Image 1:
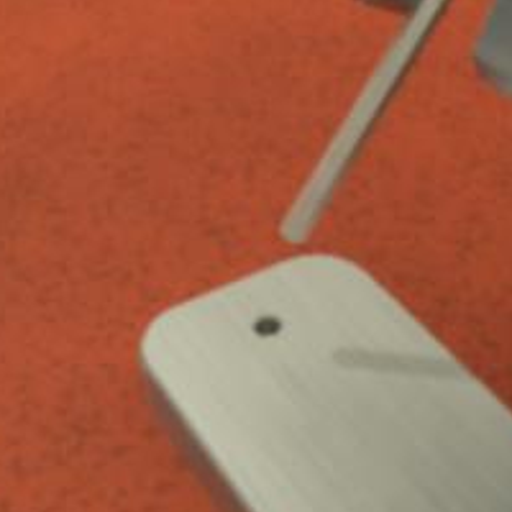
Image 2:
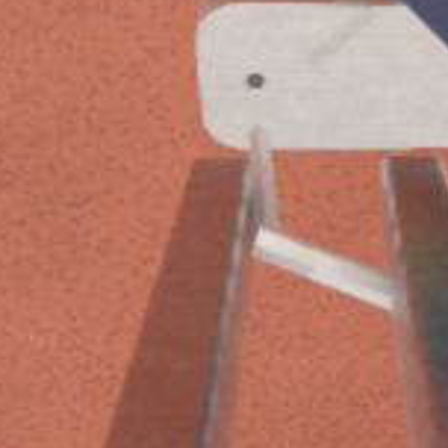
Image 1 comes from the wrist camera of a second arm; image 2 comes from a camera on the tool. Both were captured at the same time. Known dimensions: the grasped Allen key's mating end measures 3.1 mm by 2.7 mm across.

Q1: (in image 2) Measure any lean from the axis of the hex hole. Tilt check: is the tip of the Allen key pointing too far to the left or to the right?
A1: left
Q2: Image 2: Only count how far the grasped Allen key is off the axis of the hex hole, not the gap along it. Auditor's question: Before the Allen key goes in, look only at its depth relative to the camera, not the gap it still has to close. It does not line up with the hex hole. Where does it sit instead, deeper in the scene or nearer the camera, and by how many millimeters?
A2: Nearer the camera, 3 mm
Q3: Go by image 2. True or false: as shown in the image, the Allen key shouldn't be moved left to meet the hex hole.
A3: False
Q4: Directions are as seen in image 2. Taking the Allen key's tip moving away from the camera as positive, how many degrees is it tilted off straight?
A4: 34°
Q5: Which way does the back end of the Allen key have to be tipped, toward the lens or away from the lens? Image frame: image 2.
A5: Away from the lens
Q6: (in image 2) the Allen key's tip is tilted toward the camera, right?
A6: no
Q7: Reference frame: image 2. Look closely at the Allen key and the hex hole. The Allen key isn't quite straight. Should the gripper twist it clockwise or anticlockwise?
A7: anticlockwise
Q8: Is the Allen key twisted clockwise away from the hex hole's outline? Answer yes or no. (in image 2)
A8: Yes
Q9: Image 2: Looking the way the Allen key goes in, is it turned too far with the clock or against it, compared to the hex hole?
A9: With it
